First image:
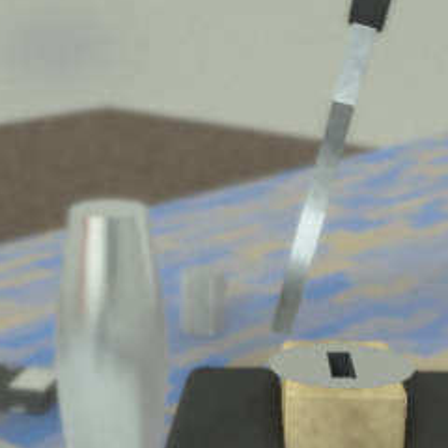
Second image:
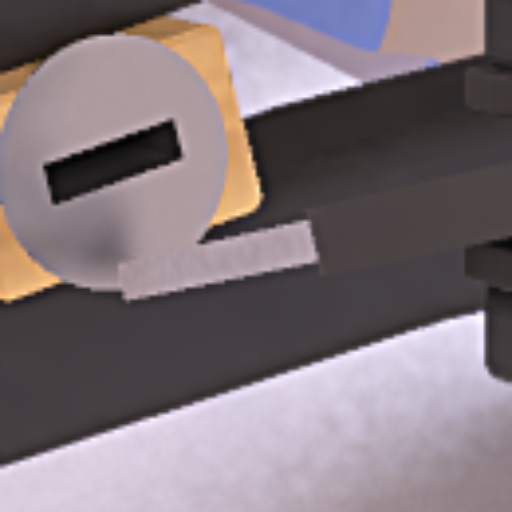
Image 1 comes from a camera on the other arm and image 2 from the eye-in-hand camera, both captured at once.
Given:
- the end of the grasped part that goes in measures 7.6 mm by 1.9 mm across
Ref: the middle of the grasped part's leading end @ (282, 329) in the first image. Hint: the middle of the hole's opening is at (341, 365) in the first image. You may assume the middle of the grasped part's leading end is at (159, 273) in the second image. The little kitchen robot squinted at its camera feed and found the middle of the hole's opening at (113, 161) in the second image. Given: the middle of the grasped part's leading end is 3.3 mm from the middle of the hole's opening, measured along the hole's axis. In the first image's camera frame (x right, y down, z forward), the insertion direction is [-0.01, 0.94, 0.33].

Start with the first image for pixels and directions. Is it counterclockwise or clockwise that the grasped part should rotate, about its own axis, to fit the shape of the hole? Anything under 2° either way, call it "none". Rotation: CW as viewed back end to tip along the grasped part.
Counterclockwise
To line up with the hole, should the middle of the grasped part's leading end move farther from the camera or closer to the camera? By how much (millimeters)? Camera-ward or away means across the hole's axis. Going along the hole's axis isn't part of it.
0.0 mm
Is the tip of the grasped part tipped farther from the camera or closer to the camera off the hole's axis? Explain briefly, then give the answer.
If it were straight, the grasped part would be seen about 74° from end-on
It's seen about 70° from end-on
Its back end leans 74 - 70 = 4° closer to the camera, so its tip points farther from the camera
Final answer: Farther
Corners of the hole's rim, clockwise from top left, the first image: (326, 352), (350, 352), (356, 379), (331, 378)
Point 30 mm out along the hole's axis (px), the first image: (356, 32)
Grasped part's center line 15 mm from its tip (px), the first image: (324, 175)
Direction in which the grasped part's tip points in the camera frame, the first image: [-0.23, 0.88, 0.41]
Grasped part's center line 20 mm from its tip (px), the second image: (345, 232)
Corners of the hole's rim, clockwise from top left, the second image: (42, 164), (173, 118), (183, 158), (52, 206)
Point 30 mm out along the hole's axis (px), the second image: (389, 238)
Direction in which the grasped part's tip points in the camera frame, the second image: [-0.41, 0.24, 0.88]
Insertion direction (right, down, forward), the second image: [-0.40, 0.01, 0.92]
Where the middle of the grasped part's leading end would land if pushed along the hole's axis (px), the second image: (132, 264)
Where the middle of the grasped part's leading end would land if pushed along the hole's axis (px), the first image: (281, 362)
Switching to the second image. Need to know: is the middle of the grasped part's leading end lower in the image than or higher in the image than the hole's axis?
Lower
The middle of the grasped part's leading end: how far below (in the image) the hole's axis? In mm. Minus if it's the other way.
4.9
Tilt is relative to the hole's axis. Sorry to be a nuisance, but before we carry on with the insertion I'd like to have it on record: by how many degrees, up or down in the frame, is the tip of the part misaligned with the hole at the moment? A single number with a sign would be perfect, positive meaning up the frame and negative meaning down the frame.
-13°
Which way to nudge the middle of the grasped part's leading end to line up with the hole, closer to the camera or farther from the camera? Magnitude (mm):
2.8 mm closer
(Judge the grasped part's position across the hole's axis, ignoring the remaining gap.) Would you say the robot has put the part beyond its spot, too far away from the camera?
Yes
